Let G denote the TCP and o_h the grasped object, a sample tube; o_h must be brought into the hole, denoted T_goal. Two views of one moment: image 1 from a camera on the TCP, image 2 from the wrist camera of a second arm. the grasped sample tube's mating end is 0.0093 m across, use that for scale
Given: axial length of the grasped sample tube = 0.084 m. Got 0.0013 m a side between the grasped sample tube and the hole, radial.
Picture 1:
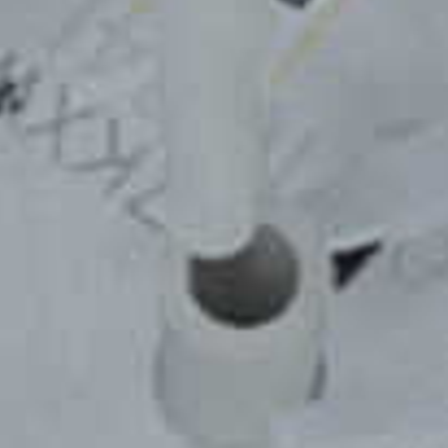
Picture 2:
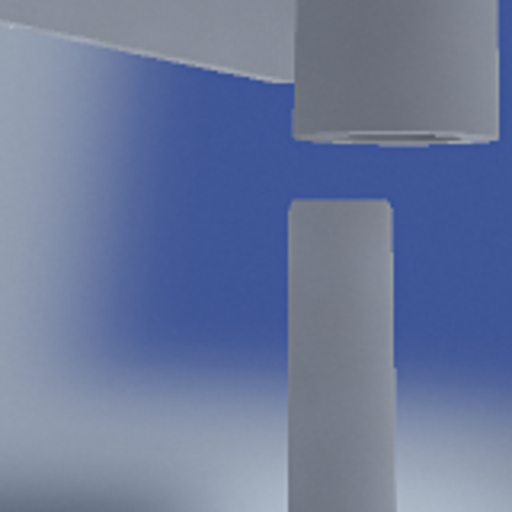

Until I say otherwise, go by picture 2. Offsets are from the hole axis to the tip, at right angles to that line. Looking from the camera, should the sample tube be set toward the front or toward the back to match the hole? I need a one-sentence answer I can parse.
It should be set toward the front.

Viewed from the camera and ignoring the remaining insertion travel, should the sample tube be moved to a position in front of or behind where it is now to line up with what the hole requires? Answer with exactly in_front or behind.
in_front

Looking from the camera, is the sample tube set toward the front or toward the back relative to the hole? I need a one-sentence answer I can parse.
It is set toward the back.

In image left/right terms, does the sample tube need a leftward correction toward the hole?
No

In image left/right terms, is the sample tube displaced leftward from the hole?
Yes

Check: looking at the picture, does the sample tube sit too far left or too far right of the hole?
Too far left
